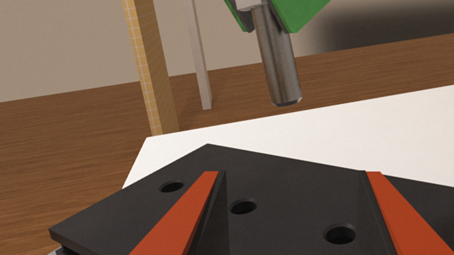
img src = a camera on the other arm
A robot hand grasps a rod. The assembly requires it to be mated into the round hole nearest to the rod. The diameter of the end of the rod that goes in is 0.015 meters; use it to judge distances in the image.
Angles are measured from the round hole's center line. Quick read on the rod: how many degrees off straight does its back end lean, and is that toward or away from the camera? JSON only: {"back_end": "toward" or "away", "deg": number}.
{"back_end": "away", "deg": 7}

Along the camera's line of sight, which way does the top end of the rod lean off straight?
Away from the camera

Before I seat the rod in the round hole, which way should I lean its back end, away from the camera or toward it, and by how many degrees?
Toward the camera, by 7 degrees.

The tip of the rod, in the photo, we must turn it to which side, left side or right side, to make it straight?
left

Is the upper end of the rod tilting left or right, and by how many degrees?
Left, 5 degrees

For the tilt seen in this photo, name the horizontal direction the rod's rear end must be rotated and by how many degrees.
Right, 5°

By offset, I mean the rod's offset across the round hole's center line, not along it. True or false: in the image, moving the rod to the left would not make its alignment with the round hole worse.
False

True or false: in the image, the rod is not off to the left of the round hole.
False

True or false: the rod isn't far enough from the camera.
True
